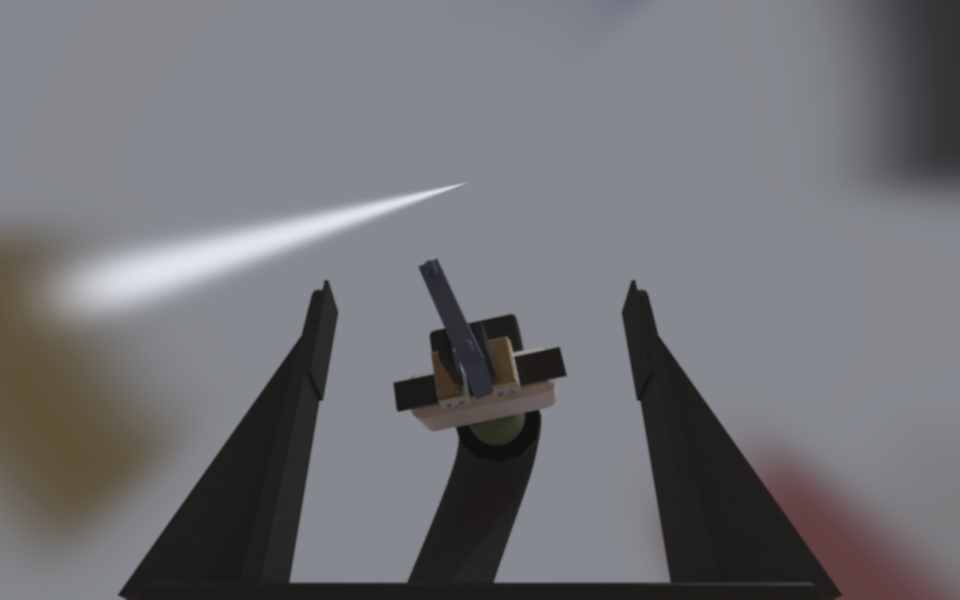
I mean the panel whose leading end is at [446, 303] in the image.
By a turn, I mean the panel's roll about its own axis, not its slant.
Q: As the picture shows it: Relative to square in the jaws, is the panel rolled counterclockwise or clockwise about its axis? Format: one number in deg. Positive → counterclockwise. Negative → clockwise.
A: +13.4
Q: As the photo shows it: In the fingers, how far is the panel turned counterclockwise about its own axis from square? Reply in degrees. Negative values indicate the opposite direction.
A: +13.4
